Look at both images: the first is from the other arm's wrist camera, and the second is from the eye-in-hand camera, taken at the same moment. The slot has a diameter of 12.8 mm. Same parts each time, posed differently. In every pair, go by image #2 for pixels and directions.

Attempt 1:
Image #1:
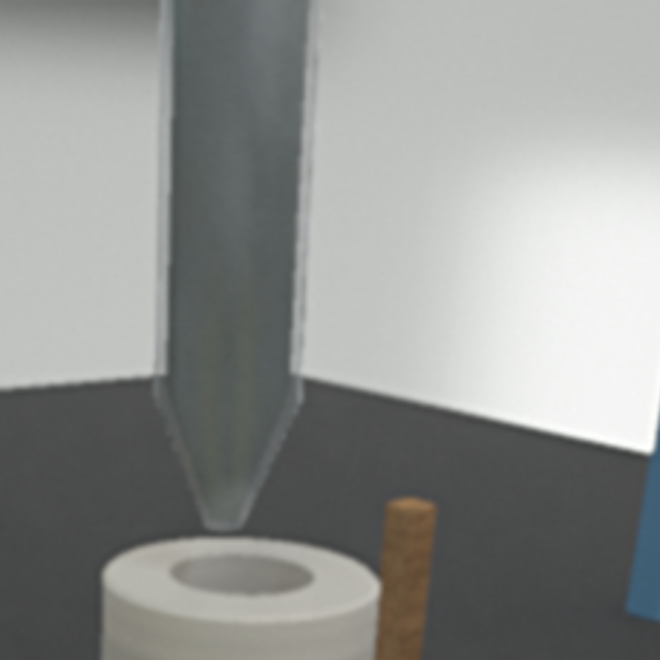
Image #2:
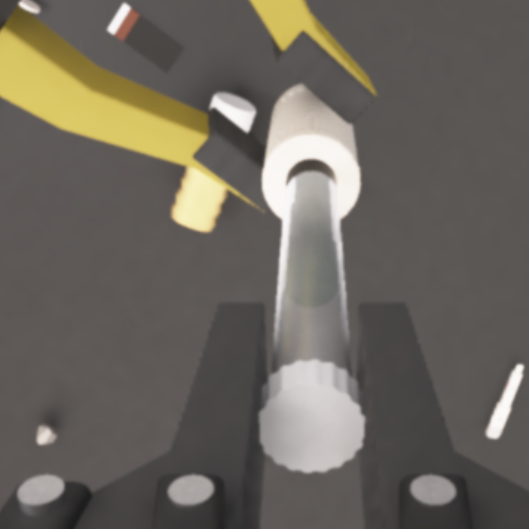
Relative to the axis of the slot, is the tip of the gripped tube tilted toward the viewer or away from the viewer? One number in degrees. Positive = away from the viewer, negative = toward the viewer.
0
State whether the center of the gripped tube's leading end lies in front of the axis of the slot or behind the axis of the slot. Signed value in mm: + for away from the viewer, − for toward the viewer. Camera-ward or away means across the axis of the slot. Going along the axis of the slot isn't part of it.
-2.4
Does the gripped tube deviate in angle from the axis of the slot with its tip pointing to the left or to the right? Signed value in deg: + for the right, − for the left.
0

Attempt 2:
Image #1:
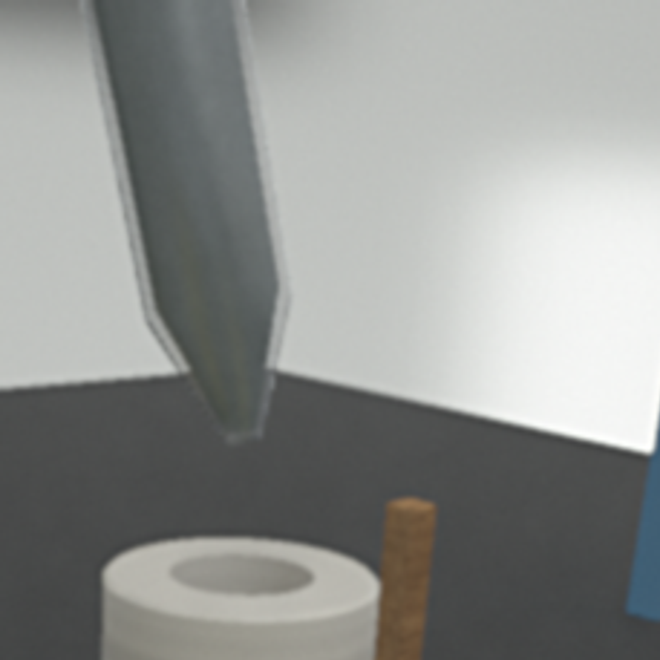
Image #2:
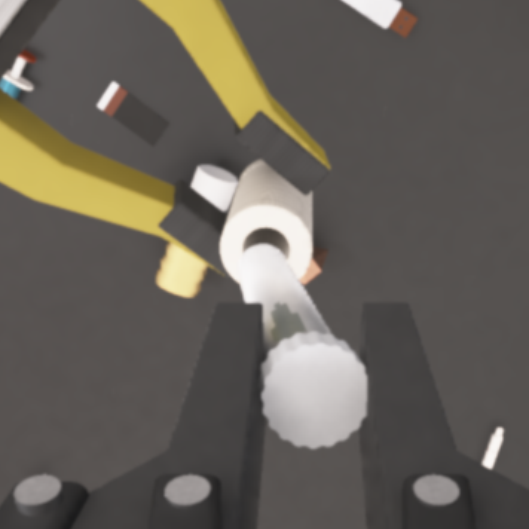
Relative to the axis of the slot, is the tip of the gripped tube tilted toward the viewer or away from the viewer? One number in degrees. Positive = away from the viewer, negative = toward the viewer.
11
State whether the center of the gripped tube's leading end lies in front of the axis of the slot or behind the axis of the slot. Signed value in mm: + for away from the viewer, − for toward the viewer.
-1.2
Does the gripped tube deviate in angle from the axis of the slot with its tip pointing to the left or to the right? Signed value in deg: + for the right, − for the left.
-6

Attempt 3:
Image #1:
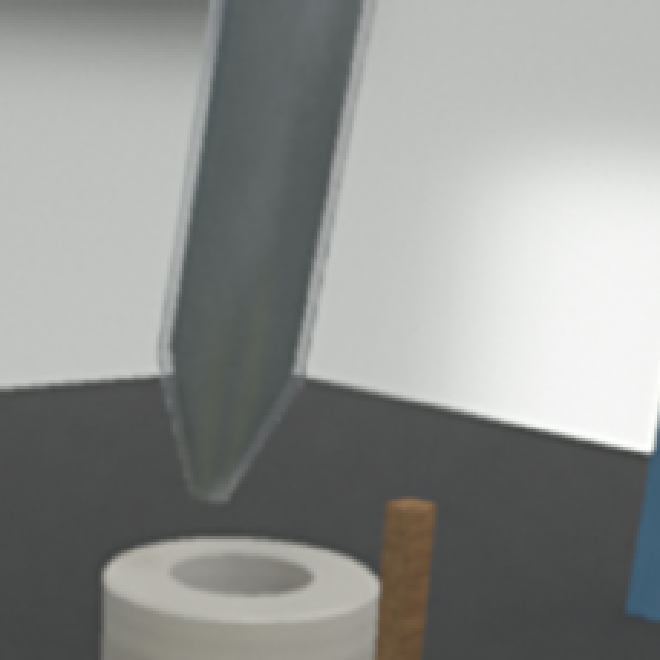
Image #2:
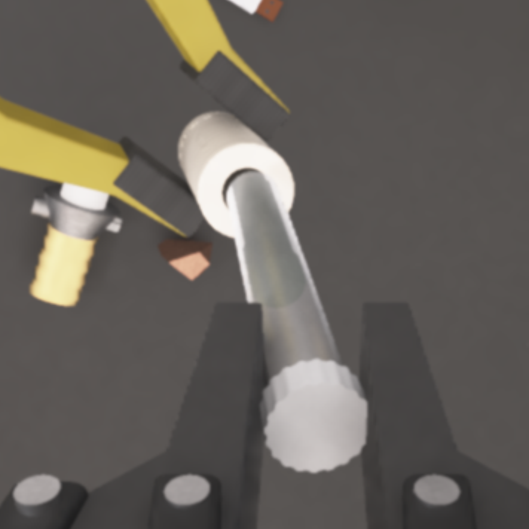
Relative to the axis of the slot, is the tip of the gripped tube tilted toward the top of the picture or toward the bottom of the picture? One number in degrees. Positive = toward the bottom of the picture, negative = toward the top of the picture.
-7
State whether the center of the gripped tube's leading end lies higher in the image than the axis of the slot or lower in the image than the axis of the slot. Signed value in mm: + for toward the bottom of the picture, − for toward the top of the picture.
-4.8
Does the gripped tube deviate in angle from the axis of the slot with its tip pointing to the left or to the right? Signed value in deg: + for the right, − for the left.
5
